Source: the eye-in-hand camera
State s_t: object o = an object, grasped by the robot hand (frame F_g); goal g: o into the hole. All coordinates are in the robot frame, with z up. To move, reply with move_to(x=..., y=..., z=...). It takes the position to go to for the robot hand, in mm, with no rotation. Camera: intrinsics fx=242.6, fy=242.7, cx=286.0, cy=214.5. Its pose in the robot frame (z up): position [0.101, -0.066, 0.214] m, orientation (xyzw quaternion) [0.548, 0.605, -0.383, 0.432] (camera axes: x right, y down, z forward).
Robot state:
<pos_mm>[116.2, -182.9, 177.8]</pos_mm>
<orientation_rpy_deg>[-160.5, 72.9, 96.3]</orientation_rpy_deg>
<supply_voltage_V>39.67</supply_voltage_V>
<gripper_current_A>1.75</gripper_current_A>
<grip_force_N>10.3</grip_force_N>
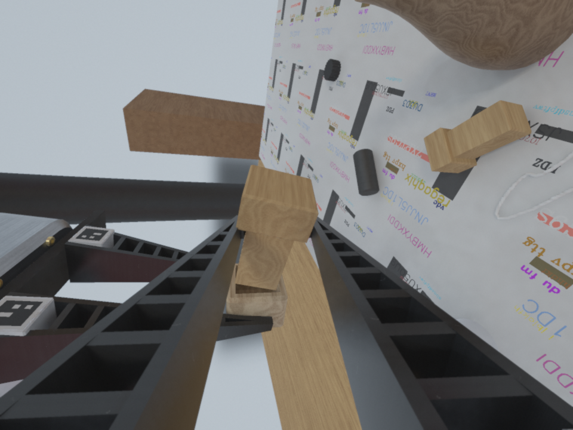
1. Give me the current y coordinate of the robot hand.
-182.9 mm

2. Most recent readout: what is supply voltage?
39.67 V

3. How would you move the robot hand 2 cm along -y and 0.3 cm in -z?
move_to(x=116.2, y=-202.9, z=174.8)
